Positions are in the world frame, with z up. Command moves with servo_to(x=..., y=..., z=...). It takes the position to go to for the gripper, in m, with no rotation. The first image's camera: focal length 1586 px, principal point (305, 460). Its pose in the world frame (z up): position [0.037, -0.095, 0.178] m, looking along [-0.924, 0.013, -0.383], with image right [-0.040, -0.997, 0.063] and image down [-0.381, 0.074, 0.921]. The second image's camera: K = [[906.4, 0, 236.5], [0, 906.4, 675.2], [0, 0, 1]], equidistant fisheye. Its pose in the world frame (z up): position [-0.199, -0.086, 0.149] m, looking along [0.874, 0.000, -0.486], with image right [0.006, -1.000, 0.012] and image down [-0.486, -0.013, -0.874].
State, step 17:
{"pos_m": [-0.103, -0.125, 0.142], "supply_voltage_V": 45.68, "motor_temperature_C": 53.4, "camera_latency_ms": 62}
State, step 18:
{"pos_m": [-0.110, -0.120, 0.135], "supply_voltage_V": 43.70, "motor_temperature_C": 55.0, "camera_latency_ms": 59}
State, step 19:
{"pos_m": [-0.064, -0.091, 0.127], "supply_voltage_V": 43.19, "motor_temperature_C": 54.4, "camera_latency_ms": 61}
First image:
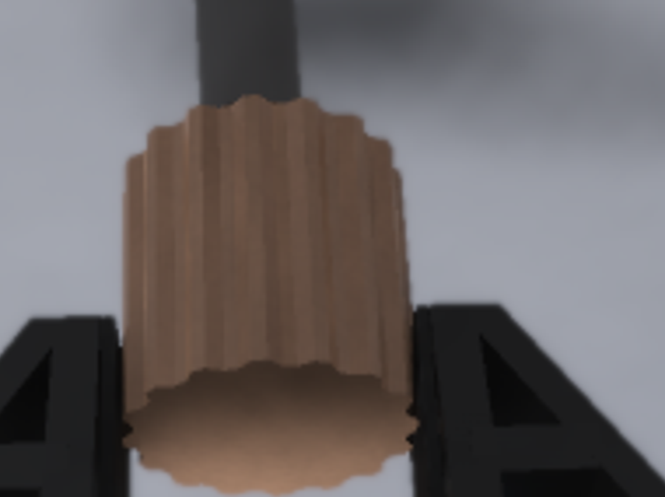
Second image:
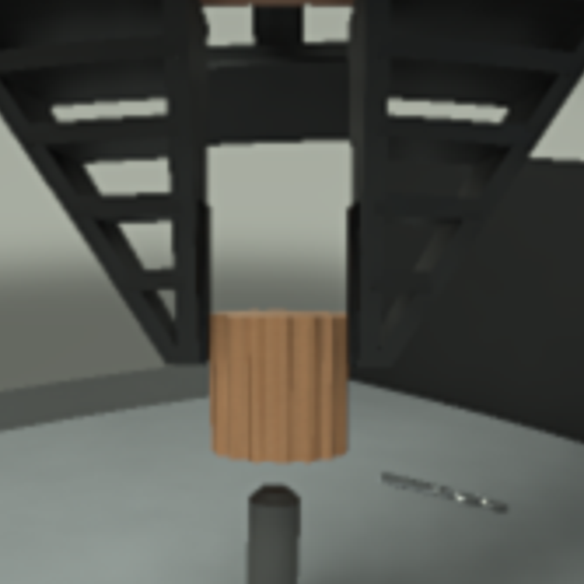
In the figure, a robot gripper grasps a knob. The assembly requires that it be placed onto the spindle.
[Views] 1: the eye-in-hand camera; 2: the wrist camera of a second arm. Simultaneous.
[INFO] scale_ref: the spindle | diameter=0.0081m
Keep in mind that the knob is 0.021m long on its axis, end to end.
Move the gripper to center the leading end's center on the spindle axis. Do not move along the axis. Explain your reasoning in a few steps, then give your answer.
Now at [-0.064, -0.091, 0.127]
Move by [-0.003, 0.001, 0.000]
x: -0.064 - 0.003 = -0.067
y: -0.091 + 0.001 = -0.090
z: 0.127 + 0.000 = 0.127
So: servo_to(x=-0.067, y=-0.090, z=0.127)
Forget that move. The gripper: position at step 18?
[-0.110, -0.120, 0.135]
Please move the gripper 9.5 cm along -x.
servo_to(x=-0.159, y=-0.091, z=0.127)
